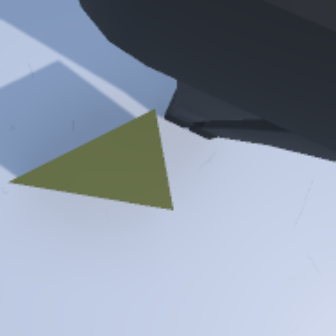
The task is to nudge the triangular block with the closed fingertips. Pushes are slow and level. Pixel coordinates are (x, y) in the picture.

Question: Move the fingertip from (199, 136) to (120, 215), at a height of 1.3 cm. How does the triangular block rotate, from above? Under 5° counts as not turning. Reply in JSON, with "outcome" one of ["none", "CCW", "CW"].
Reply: {"outcome": "CW"}
